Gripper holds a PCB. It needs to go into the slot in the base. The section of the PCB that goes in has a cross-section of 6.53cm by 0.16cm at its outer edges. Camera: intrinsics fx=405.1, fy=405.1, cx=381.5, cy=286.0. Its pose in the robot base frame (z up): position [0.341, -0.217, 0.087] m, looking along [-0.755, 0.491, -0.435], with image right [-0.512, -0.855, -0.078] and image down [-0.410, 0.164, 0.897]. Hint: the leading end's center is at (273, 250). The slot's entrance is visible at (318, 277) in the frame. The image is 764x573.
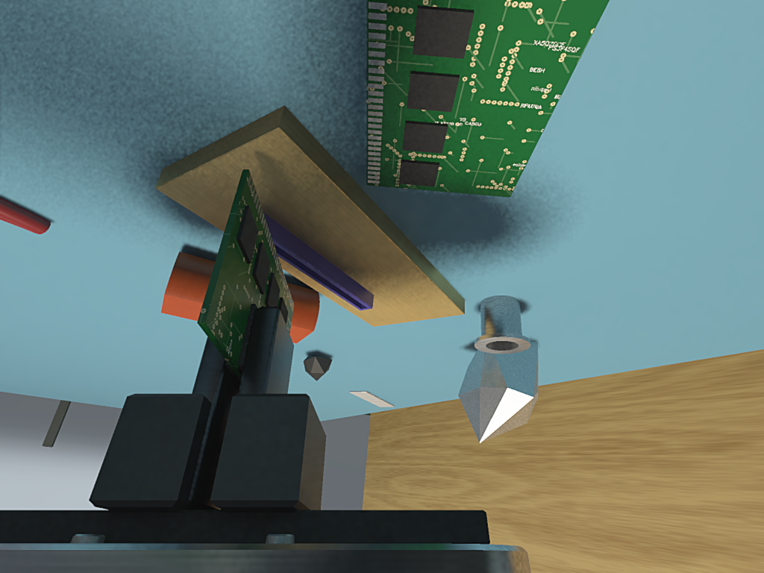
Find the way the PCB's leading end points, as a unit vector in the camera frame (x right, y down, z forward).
[0.00, -0.82, 0.57]
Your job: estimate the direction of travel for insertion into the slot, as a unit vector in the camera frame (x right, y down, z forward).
[0.08, -0.90, 0.43]
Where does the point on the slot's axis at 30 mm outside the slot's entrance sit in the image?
(306, 350)
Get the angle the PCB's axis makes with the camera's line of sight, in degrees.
52
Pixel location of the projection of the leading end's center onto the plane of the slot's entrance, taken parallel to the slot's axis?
(277, 233)
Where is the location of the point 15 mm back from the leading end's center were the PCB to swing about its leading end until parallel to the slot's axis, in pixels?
(264, 292)
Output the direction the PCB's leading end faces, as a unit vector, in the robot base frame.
[-0.09, 0.15, -0.98]
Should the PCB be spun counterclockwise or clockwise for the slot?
Counterclockwise
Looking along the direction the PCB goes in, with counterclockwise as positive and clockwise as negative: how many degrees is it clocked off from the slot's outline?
-31°
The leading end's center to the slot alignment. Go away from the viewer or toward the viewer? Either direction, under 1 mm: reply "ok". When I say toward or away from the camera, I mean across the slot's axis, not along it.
Away
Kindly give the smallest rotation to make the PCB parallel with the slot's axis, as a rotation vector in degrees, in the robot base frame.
[-8, -5, 0]
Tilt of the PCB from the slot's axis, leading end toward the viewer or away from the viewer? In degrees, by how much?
10° away
